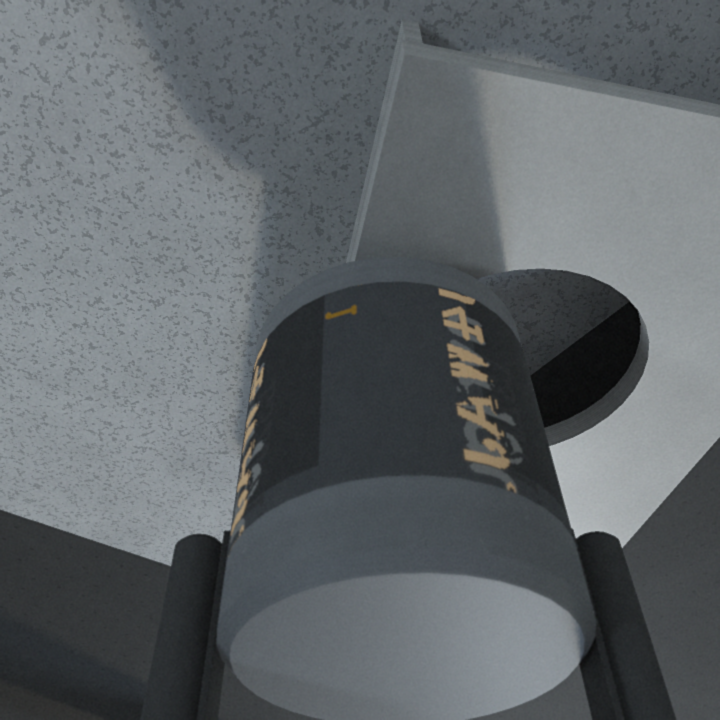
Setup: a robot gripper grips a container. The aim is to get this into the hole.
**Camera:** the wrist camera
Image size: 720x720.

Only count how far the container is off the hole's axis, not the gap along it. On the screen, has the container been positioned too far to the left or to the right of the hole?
It has been positioned too far to the left.

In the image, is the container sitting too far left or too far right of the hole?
Left

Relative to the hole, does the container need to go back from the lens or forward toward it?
Back from the lens, 14.9 mm.
